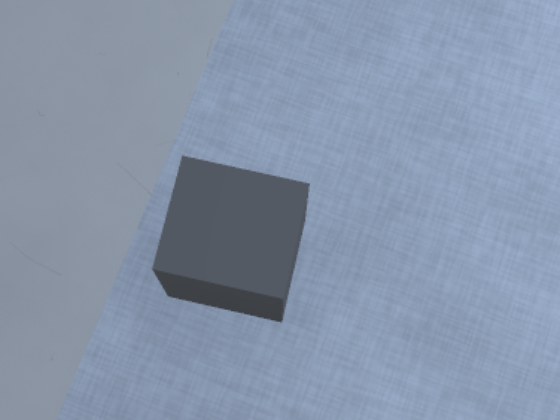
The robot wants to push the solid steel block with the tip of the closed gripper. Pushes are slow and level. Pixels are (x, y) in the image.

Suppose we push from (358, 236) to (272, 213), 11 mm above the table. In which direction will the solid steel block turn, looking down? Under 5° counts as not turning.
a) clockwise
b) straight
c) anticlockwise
c
